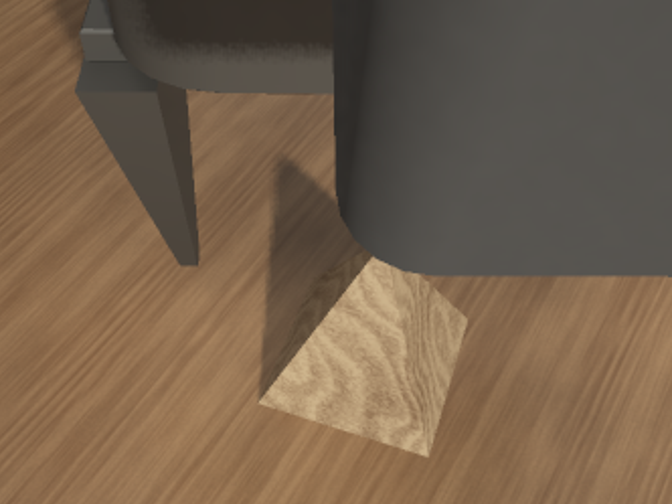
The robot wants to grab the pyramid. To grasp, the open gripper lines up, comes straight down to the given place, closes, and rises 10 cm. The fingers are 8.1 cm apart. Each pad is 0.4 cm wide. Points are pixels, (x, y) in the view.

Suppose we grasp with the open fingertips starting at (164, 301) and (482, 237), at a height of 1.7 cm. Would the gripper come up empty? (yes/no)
yes
